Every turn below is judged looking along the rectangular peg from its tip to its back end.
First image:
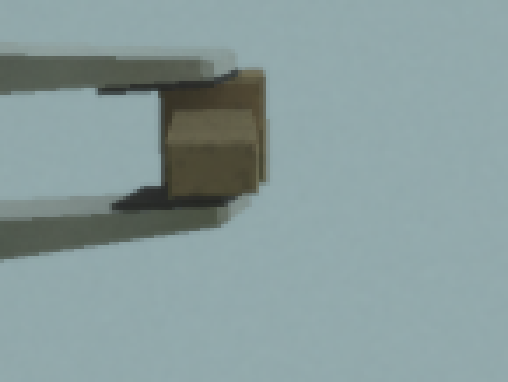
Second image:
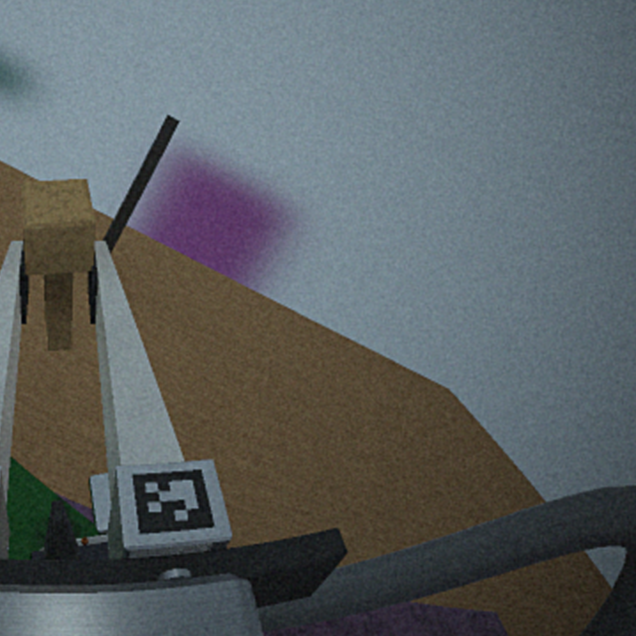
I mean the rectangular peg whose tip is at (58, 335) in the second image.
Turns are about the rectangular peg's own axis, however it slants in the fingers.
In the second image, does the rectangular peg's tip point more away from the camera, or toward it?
Away
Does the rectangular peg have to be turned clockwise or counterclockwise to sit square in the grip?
Counterclockwise
